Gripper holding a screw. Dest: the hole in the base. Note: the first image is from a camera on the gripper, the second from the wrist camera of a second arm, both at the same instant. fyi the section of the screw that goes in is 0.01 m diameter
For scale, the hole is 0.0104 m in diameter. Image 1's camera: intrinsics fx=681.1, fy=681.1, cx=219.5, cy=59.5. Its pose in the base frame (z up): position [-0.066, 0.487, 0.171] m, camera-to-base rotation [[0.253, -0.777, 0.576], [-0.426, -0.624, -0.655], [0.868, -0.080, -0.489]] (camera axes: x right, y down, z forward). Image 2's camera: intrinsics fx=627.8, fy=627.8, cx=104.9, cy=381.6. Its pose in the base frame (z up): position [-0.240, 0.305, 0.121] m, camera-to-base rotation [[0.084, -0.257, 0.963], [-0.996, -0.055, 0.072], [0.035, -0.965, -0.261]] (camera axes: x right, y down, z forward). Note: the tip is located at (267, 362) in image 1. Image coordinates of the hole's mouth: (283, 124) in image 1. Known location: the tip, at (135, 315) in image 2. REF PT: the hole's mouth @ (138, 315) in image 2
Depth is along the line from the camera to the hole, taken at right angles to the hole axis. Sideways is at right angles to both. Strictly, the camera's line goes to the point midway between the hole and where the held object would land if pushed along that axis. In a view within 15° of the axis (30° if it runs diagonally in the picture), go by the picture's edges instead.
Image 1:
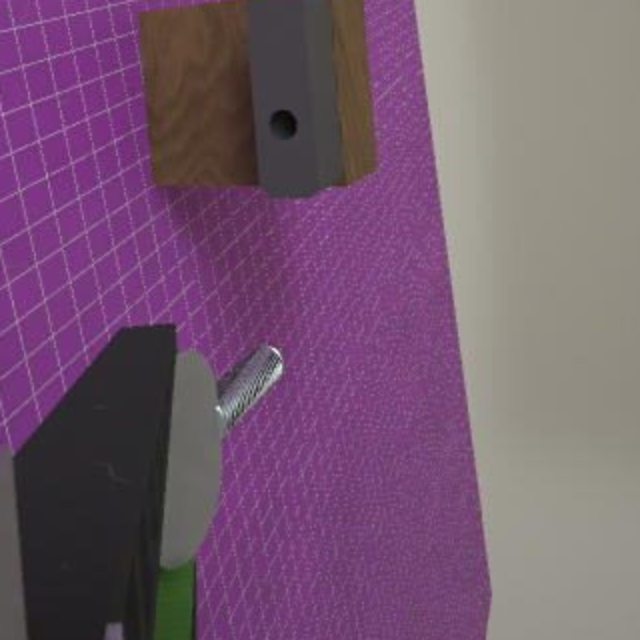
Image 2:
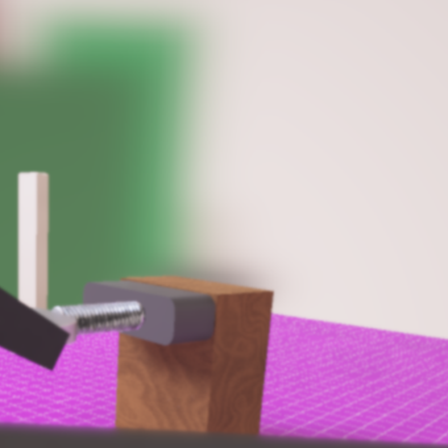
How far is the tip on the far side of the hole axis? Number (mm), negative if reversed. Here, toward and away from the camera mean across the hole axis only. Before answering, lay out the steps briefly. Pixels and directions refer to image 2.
Image 2: tip at (135, 315), hole at (138, 315)
Image 1: tip at (267, 362), hole at (283, 124)
Let g be the gap along the axis, d the offset away from image 2's camera, and s the offset downward in image 2
s ≈ 0.1 mm
In image 2 it looks 0.9 mm out along the axis: 0.78 g + 0.62 d = 0.9
In image 1 it looks 60.0 mm across the axis (down is positive): -1.0 d - 0.01 s = 60.0
Solving: g = 48.8 mm, d = -60.0 mm
Answer: -60.0
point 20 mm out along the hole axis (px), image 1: (257, 131)
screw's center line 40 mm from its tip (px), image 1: (189, 438)
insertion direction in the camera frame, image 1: [0.49, -0.03, 0.87]
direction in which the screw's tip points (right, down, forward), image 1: [0.49, -0.03, 0.87]
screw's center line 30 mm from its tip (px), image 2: (63, 321)
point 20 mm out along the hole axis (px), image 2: (103, 317)
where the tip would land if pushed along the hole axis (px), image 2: (232, 307)
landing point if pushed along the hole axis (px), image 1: (330, 300)
